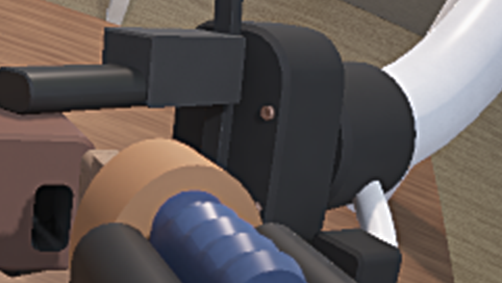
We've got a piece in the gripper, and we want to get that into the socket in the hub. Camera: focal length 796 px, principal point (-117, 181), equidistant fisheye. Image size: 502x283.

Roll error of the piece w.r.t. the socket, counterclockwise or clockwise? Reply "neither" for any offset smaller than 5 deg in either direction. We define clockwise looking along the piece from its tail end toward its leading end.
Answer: neither

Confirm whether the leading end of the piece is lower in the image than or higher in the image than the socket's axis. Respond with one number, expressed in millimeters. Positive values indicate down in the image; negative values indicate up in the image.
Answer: -17

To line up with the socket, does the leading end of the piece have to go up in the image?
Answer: No
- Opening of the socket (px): (52, 218)

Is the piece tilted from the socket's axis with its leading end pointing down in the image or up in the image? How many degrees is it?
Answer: 0 deg
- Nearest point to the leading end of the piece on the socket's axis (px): (75, 261)
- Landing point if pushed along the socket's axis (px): (72, 155)
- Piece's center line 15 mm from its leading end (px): (118, 210)
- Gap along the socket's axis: 30 mm
